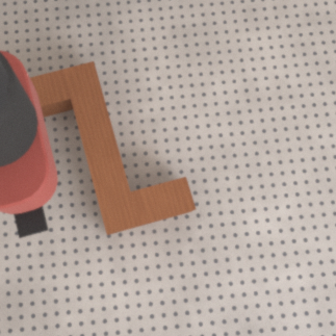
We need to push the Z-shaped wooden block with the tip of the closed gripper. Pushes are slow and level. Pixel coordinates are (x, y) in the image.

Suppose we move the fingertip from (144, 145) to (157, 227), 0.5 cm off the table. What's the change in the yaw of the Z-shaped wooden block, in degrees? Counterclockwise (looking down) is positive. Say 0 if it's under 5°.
-12
